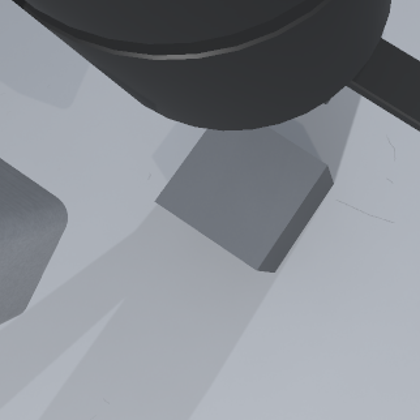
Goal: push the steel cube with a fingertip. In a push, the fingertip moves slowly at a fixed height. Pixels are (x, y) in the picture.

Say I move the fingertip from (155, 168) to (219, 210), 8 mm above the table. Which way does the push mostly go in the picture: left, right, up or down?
right

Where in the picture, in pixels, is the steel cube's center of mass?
(252, 191)

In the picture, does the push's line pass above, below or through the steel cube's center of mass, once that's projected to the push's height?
Below it

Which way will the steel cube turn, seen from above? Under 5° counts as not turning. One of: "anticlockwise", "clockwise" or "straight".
anticlockwise
